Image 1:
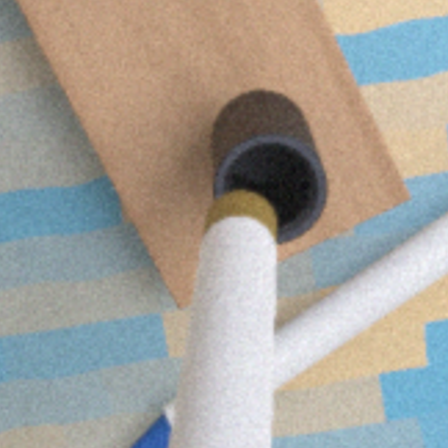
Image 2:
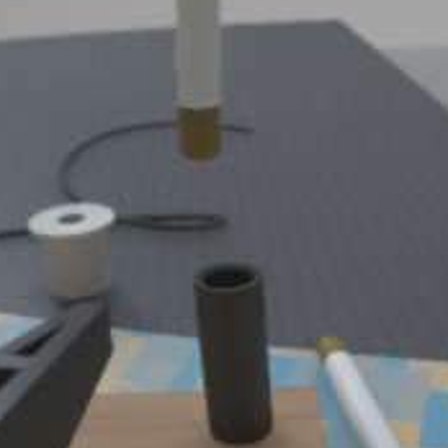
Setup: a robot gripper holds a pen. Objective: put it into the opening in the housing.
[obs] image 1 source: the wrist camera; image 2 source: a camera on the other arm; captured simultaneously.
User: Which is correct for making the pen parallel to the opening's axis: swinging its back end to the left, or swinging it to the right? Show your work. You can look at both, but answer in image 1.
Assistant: Leading end at [240, 223]
50 mm back along its center line: [228, 359]
If it were straight, that would be at [251, 326]
The difference has a component of 22.6 px to the left
At about 9.27 px/mm, that's 22.6 / 9.27 = 2.4 mm
Its back end leans asin(2.4 / 50) = 3° that way, so its leading end points to the right
Final answer: right
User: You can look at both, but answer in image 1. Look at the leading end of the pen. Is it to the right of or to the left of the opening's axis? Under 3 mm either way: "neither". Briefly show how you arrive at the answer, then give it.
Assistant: Leading end at [240, 223], opening at [270, 190]
Gap along the axis ≈ 32.6 mm
Pushed straight in, it lands at [236, 176]
Its miss has a component of 34.6 px to the left
Scale that way ≈ 6.49 px/mm
Offset = 34.6 / 6.49 = 5.3 mm
Final answer: left
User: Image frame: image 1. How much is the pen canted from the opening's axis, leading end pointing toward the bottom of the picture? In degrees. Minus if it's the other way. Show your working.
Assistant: Leading end at [240, 223]
50 mm back along its center line: [228, 359]
If it were straight, that would be at [251, 326]
The difference has a component of 33.6 px toward the bottom of the picture
At about 8.81 px/mm, that's 33.6 / 8.81 = 3.8 mm
Its back end leans asin(3.8 / 50) = 4° that way, so its leading end points toward the top of the picture
Final answer: -4
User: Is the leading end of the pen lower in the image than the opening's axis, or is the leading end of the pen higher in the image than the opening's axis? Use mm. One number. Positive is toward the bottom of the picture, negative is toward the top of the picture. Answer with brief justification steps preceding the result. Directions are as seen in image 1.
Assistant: Leading end at [240, 223], opening at [270, 190]
Gap along the axis ≈ 32.6 mm
Pushed straight in, it lands at [236, 176]
Its miss has a component of 13.5 px toward the top of the picture
Scale that way ≈ 6.35 px/mm
Offset = 13.5 / 6.35 = 2.1 mm
Final answer: -2.1
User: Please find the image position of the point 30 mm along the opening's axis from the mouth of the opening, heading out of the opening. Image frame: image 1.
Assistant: [279, 234]
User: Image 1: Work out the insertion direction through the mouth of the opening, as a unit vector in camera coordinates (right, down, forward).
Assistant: [0.00, -0.29, 0.96]
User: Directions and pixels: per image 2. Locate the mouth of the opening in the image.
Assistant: [227, 275]
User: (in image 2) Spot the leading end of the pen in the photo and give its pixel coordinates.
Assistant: [200, 155]
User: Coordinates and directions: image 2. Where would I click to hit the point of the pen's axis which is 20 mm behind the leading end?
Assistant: [198, 71]
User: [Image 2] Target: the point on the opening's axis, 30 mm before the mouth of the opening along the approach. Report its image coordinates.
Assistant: [219, 160]
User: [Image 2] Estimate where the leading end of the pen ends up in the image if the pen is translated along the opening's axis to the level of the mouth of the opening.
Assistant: [209, 282]
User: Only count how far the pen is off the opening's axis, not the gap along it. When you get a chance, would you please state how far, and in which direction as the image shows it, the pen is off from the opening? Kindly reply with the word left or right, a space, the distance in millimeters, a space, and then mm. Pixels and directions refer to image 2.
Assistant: left 4.6 mm
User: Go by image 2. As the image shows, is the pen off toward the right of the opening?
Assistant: No
